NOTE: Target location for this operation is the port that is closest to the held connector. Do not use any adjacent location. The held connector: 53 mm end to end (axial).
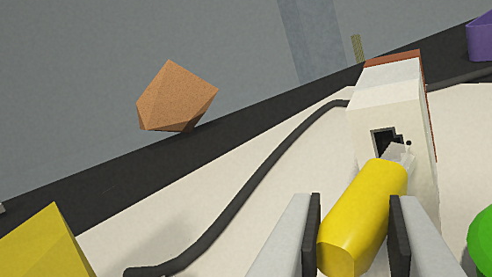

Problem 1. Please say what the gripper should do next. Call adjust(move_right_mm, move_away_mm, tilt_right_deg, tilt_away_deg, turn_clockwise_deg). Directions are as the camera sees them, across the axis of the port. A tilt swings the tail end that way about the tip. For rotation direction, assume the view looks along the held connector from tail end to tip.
adjust(-5.5, -0.5, 15, -5, -14)
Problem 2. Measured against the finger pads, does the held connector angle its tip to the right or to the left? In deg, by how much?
Right, 24 degrees
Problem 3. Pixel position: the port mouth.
x=385, y=145
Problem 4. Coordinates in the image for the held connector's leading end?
x=400, y=157
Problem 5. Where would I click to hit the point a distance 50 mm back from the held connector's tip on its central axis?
x=339, y=254
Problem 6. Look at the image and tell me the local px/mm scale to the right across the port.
2.7
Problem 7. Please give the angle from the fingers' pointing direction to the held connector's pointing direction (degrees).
25 degrees
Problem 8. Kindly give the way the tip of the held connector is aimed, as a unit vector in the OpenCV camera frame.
[0.46, -0.43, 0.77]
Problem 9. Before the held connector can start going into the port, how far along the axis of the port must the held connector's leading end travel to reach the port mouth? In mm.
7.2 mm
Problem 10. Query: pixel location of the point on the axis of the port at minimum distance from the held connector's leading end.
x=384, y=154
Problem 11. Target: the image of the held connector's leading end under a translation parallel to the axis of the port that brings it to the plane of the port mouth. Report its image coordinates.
x=400, y=148
